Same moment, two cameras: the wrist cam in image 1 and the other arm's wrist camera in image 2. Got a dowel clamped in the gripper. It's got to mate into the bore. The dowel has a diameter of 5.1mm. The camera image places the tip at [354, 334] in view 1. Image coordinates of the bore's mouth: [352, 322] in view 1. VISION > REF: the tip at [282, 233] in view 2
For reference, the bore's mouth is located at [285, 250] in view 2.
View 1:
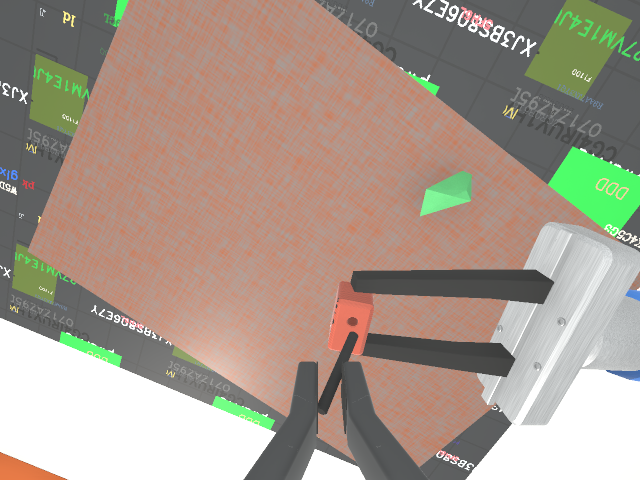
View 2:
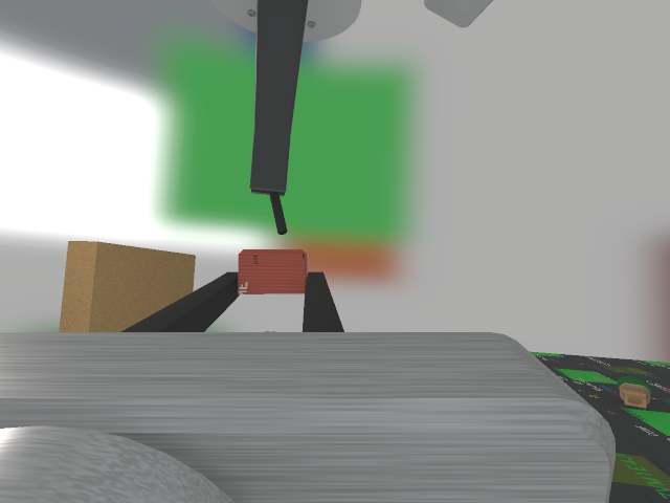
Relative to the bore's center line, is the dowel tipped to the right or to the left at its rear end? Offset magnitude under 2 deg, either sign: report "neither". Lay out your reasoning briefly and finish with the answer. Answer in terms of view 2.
Tip at [282, 233]
20 mm back along its center line: [275, 199]
If it were straight, that would be at [283, 195]
The difference has a component of 7.8 px to the left
At about 1.91 px/mm, that's 7.8 / 1.91 = 4.1 mm
Its rear end leans asin(4.1 / 20) = 12° that way, so its tip points to the right
Answer: Left

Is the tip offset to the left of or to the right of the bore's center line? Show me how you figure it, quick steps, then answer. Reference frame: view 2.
Tip at [282, 233], bore at [285, 250]
Gap along the axis ≈ 8.9 mm
Pushed straight in, it lands at [282, 250]
Its miss has a component of 2.3 px to the left
Scale that way ≈ 1.94 px/mm
Offset = 2.3 / 1.94 = 1.2 mm
Answer: Left

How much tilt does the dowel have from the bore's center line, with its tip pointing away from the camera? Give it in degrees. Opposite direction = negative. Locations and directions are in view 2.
-17
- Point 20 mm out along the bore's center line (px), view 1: [352, 346]
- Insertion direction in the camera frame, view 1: [0.11, -0.36, 0.92]
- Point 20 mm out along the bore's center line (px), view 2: [285, 212]
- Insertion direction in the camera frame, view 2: [0.01, 1.00, -0.07]
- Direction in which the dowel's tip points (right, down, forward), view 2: [0.24, 0.92, -0.31]
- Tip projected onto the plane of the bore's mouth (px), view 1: [354, 324]

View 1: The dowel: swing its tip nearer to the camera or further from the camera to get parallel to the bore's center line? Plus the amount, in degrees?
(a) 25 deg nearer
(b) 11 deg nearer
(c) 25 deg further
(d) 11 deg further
d
